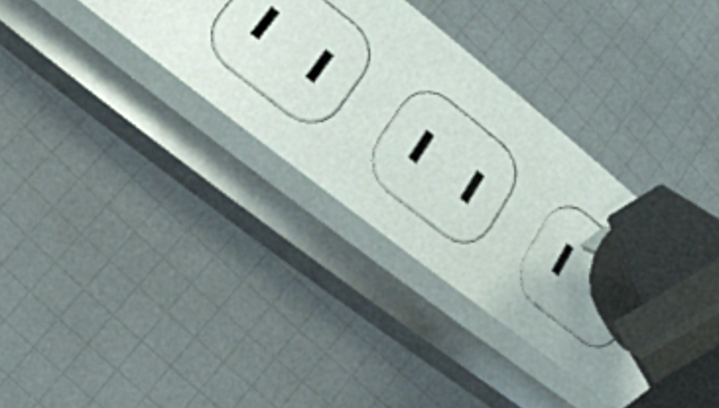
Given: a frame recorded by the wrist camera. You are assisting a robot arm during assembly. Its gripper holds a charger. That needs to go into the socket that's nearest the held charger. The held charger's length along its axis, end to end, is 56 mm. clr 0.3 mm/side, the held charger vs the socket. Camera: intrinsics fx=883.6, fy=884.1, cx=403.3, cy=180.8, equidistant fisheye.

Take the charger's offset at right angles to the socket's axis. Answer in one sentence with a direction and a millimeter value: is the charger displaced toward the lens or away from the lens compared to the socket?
It is displaced 1.8 mm away from the lens.
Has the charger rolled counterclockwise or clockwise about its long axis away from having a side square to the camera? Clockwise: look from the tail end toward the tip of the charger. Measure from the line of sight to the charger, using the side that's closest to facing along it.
clockwise
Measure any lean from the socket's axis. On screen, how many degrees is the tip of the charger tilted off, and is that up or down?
13.5°, up
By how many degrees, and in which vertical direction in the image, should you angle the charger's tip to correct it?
13.5° down
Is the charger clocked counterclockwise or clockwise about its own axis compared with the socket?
clockwise
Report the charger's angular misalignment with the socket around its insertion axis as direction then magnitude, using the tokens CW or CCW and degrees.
CW 17.4
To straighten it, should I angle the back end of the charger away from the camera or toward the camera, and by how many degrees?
Away from the camera, 6.8 degrees
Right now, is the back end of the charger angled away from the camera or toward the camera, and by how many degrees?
Toward the camera, 6.8 degrees
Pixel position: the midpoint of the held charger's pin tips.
(608, 263)
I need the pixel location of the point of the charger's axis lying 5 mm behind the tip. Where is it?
(620, 268)
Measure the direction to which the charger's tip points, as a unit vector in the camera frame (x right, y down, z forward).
[-0.27, -0.11, 0.96]
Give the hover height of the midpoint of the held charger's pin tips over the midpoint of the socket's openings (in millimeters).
6.0 mm
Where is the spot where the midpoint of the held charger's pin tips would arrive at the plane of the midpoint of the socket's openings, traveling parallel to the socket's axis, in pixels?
(591, 264)
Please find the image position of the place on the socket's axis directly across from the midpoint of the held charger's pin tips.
(601, 276)
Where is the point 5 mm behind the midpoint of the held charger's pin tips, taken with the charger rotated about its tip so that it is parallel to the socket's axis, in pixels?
(623, 261)
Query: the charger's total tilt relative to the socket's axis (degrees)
15.1°
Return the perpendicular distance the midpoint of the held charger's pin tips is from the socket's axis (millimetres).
3.1 mm
